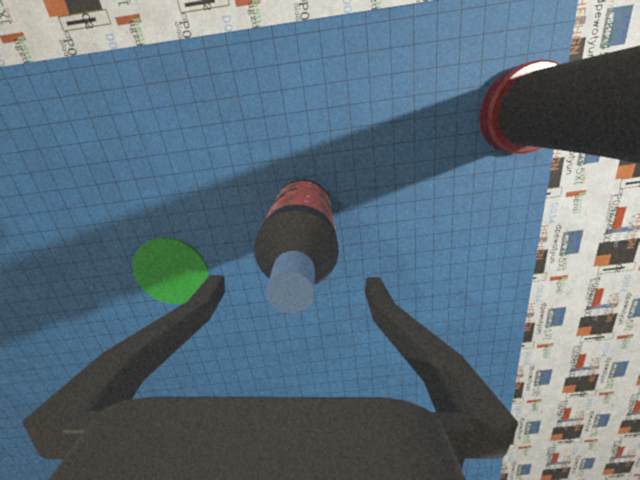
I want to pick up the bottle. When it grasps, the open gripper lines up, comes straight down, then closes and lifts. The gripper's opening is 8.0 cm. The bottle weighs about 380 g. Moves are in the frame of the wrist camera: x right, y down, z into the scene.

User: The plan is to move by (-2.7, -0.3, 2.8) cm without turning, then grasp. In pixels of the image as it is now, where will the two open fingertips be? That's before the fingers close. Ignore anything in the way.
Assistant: (197, 273) and (318, 274)

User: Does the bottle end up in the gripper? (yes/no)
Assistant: yes
